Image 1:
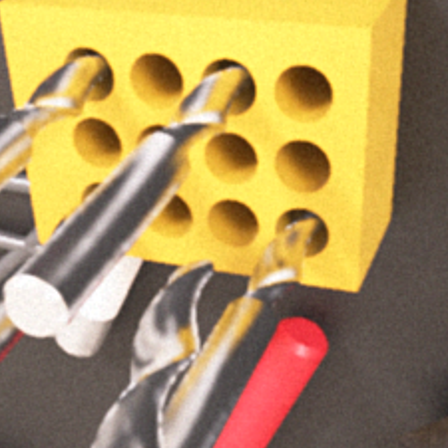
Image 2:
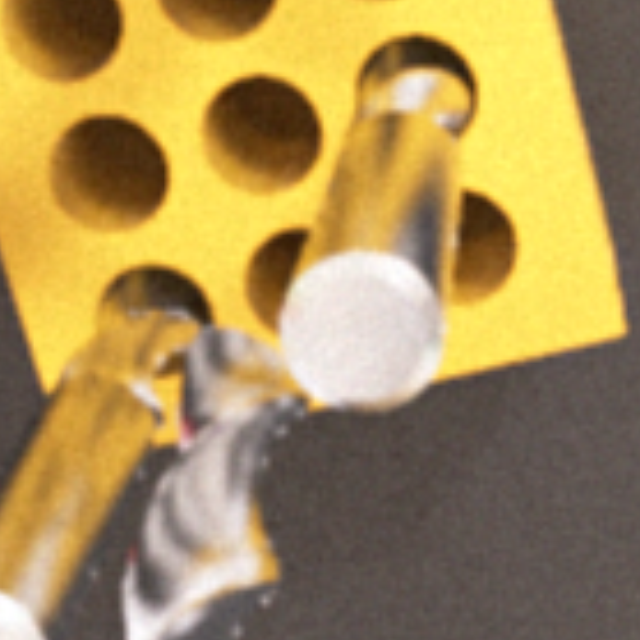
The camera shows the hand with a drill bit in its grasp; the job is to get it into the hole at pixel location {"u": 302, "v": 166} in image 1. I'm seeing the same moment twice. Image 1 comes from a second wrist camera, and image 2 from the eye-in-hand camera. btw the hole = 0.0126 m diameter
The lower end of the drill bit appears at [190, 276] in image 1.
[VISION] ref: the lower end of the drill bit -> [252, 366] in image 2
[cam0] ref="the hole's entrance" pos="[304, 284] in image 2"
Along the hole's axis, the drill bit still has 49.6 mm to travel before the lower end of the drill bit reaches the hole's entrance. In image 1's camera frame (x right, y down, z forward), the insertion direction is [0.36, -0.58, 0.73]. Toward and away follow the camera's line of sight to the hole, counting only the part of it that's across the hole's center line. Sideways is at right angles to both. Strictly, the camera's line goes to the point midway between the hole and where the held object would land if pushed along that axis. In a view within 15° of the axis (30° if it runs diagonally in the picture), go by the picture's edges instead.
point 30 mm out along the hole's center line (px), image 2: [275, 371]
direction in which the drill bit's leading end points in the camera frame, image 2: [0.05, -0.47, 0.88]
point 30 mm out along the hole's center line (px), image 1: [258, 235]
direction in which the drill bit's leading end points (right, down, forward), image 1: [0.20, -0.64, 0.74]

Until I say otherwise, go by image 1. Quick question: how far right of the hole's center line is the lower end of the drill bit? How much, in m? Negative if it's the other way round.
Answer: -0.0063

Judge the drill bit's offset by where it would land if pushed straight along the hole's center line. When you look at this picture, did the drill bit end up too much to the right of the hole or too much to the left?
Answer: left
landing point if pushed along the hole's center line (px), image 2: [305, 223]

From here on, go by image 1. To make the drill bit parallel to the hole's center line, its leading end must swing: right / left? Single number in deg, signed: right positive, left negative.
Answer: 9
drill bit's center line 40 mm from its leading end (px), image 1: [136, 430]
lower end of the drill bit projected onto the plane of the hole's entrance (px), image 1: [274, 155]

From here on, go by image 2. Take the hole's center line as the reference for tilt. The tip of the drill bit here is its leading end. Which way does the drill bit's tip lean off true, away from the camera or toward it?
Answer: Toward
